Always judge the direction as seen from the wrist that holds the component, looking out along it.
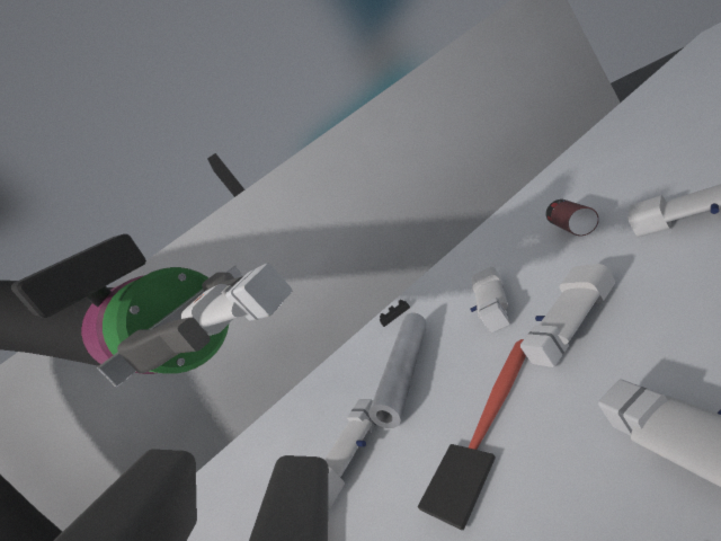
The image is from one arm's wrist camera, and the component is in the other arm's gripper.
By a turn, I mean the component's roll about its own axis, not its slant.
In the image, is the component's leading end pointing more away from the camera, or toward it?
Toward

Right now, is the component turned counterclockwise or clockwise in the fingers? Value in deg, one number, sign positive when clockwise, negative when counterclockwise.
5
